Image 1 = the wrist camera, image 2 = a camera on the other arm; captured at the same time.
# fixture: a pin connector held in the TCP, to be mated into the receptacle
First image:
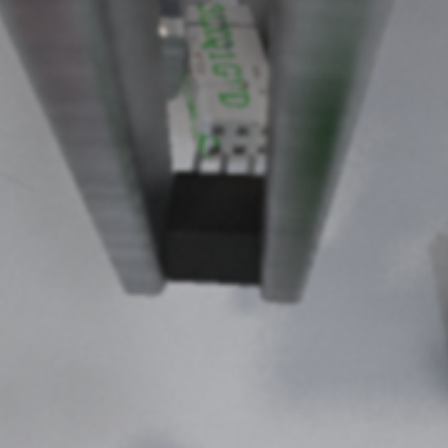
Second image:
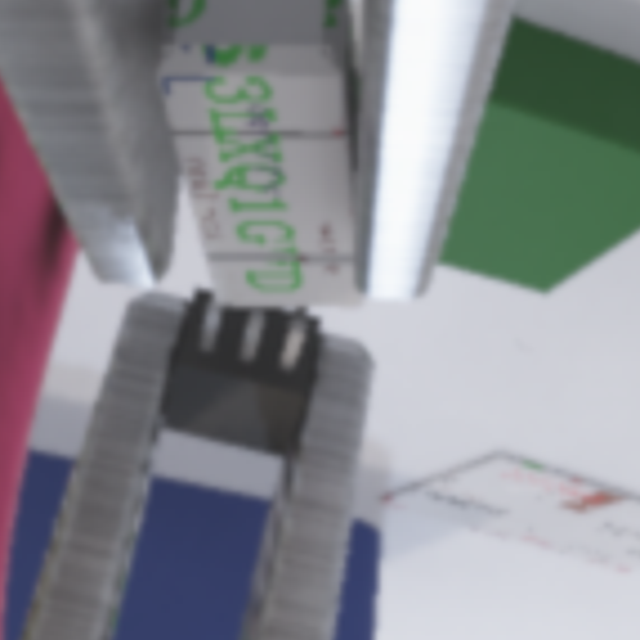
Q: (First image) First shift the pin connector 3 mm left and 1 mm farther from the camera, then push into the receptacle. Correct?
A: No. That move goes the wrong way. Tilt the pin connector's rear end 11 degrees right and 9 degrees farther from the camera, pivoting on its tip. Turn it 7 degrees clockwise, as seen from its rear end. Move the pin connector 3 mm right and 1 mm farther from the camera. Then push it straight in.
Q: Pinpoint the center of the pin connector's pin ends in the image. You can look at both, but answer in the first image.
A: [225, 166]
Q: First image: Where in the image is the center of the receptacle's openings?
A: [241, 142]
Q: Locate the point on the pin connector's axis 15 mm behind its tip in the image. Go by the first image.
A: [215, 237]
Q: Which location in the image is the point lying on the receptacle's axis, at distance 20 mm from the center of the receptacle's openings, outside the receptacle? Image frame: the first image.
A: [266, 245]
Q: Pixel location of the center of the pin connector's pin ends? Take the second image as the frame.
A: [261, 299]
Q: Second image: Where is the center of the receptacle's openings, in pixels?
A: [293, 263]
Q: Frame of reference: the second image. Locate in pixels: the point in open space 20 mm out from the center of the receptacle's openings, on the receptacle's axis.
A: [311, 371]
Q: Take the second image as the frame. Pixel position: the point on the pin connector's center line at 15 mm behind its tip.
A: [237, 385]
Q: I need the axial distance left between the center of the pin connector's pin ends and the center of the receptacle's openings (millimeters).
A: 6 mm
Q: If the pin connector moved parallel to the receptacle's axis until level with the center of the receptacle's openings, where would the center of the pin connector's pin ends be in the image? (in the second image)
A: [254, 265]
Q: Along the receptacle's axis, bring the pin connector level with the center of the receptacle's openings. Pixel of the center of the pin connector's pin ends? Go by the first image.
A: [219, 140]
